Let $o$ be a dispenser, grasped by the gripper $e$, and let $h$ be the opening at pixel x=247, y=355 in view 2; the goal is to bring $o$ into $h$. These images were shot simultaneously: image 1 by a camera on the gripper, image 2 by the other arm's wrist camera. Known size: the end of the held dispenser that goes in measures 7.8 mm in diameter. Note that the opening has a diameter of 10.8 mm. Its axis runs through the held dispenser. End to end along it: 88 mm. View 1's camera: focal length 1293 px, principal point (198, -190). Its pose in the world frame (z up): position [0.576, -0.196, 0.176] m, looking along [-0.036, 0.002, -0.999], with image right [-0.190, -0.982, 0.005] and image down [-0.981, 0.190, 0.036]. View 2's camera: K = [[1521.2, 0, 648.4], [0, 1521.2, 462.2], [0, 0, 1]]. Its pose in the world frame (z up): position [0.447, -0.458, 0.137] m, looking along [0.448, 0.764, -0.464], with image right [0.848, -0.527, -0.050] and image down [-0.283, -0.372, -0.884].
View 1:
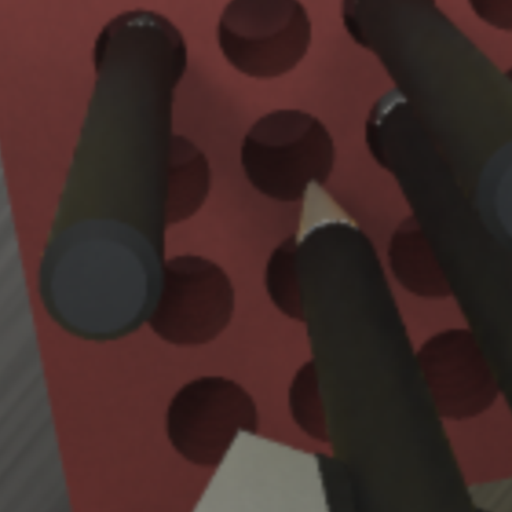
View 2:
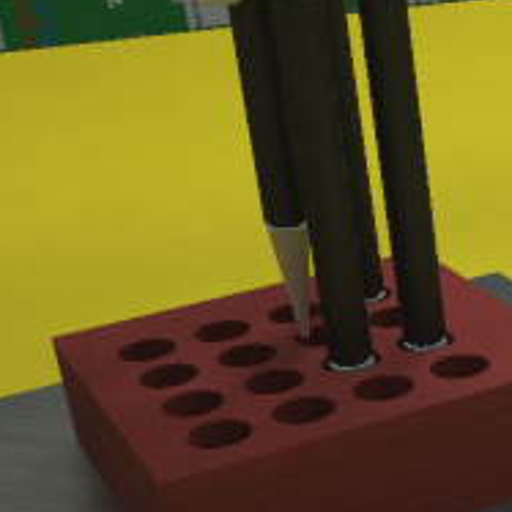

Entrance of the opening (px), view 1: (311, 276)
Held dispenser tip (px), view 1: (313, 188)
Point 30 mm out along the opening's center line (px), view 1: (341, 404)
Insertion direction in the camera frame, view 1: [0.00, -0.04, 1.00]
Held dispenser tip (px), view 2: (305, 334)
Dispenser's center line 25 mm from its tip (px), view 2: (284, 205)
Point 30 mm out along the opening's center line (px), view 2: (217, 197)
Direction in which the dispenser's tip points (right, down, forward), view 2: [0.04, 0.88, 0.46]
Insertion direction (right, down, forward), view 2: [0.05, 0.88, 0.46]
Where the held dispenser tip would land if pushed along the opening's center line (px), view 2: (307, 344)
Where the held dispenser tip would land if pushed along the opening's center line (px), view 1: (311, 182)
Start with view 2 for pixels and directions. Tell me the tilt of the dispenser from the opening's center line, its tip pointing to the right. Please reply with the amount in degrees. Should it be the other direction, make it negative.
0
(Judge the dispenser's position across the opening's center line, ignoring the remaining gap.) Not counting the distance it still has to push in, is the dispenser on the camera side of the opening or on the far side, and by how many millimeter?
On the far side, 0.9 mm.
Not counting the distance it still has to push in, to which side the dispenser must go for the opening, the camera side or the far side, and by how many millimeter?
To the camera side, 0.9 mm.
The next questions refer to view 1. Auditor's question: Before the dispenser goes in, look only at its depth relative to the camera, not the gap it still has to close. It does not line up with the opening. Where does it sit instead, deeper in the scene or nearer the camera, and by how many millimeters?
Nearer the camera, 10.7 mm
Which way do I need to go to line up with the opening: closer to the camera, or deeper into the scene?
Deeper into the scene.
